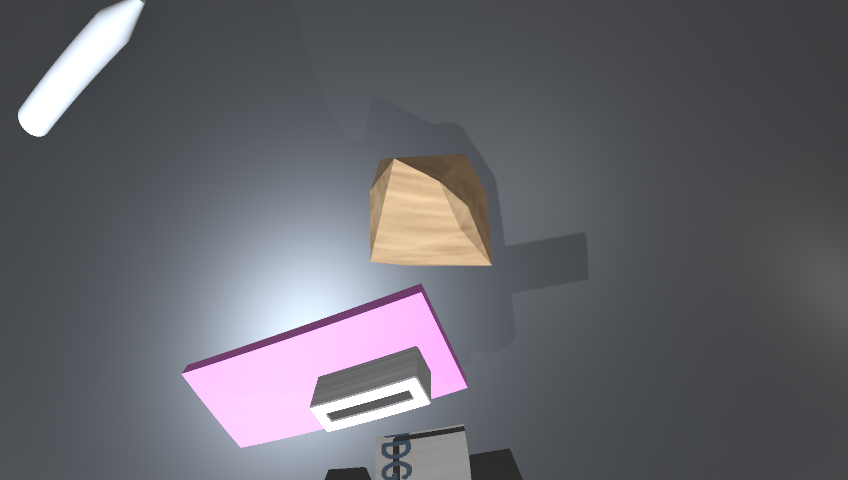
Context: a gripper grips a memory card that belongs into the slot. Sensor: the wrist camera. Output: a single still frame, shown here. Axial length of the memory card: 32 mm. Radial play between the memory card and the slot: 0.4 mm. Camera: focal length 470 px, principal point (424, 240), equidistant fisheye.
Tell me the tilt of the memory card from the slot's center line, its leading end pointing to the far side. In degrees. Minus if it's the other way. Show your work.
Leading end at (420, 432)
10 mm back along its center line: (422, 463)
If it were straight, that would be at (419, 460)
The difference has a component of 2.9 px to the far side
At about 2.47 px/mm, that's 2.9 / 2.47 = 1.2 mm
Its tail end leans asin(1.2 / 10) = 7° that way, so its leading end points to the near side
=> -7
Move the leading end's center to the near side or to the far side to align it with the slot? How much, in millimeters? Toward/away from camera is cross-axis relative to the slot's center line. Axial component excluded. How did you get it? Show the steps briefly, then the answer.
Leading end at (420, 432), slot at (368, 407)
Gap along the axis ≈ 4.3 mm
Pushed straight in, it lands at (420, 421)
Its miss has a component of 10.7 px to the far side
Scale that way ≈ 2.57 px/mm
Offset = 10.7 / 2.57 = 4.2 mm
=> near side, 4.2 mm
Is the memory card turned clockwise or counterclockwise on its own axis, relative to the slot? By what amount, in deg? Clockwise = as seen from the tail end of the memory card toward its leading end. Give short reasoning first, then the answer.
Across its leading end, its midline runs from (376, 438) to (464, 425)
Matched to the slot, that would run from (380, 443) to (462, 420)
So it's rolled about 12° clockwise
=> clockwise, 12°
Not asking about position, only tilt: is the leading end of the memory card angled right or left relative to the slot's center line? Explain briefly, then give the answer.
Leading end at (420, 432)
10 mm back along its center line: (422, 463)
If it were straight, that would be at (419, 460)
The difference has a component of 2.6 px right
At about 3.93 px/mm, that's 2.6 / 3.93 = 0.7 mm
Its tail end leans asin(0.7 / 10) = 4° that way, so its leading end points left
=> left
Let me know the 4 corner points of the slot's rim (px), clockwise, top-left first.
(326, 414), (408, 391), (412, 398), (331, 421)
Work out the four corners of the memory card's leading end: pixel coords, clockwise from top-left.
(375, 436), (463, 423), (464, 427), (377, 441)
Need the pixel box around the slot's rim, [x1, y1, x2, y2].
[326, 391, 412, 421]
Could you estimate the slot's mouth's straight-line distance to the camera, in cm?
13.0 cm
